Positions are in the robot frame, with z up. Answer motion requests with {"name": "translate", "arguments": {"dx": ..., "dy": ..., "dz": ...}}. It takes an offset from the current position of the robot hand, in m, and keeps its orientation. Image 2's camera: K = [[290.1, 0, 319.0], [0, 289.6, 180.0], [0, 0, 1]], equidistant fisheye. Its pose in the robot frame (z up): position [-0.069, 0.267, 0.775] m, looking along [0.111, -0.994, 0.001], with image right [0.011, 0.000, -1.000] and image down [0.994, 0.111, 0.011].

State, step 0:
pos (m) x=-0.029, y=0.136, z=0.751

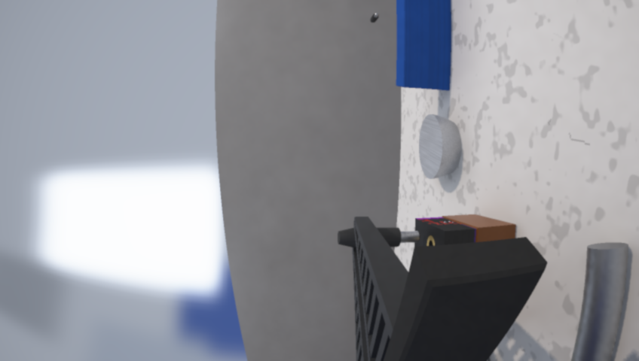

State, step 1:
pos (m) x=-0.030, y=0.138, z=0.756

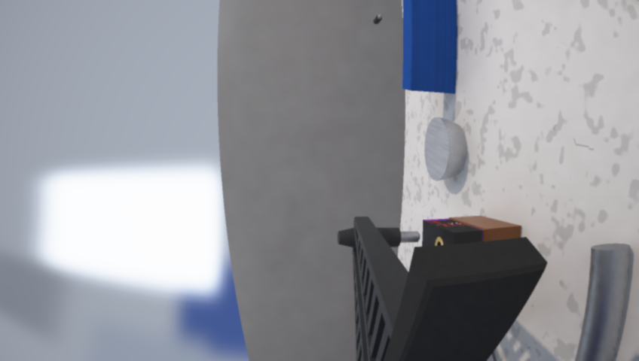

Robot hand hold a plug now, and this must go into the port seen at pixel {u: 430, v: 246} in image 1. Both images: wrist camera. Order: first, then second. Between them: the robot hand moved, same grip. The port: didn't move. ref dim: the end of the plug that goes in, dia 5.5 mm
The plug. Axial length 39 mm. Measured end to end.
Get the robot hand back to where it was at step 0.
{"name": "translate", "arguments": {"dx": 0.001, "dy": -0.002, "dz": -0.005}}

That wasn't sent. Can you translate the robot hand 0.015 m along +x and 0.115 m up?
{"name": "translate", "arguments": {"dx": 0.015, "dy": 0.000, "dz": 0.115}}
